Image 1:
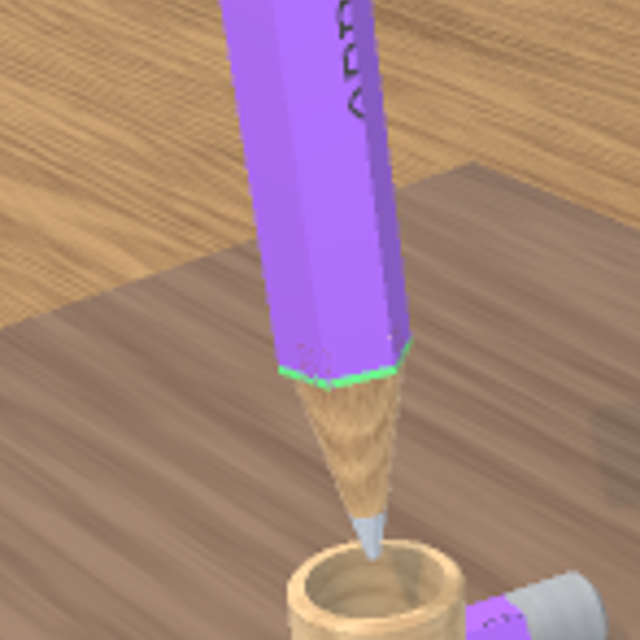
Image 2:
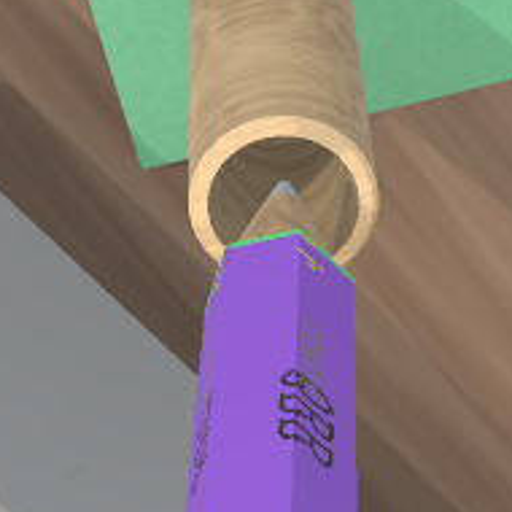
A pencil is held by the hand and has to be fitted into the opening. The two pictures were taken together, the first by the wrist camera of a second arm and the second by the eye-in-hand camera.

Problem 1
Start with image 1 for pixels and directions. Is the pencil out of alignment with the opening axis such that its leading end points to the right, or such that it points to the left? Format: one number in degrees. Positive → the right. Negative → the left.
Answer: 3
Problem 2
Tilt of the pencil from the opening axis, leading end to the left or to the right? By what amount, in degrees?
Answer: 3° right
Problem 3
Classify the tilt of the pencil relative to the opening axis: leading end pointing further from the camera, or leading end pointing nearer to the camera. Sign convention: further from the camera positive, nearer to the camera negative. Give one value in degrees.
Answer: -1
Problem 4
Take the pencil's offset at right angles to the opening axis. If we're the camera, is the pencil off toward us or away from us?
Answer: away from us
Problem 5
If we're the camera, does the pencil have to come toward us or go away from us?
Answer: toward us
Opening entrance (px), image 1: [374, 581]
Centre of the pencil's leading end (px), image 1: [373, 555]
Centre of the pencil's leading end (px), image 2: [284, 187]
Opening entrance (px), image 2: [283, 204]
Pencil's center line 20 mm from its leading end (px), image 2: [278, 321]
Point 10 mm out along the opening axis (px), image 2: [287, 271]
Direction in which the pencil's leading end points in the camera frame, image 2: [0.07, -0.32, 0.94]
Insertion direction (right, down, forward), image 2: [0.02, -0.35, 0.94]
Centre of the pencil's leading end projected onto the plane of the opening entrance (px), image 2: [283, 180]
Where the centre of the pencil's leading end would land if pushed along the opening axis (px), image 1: [374, 568]
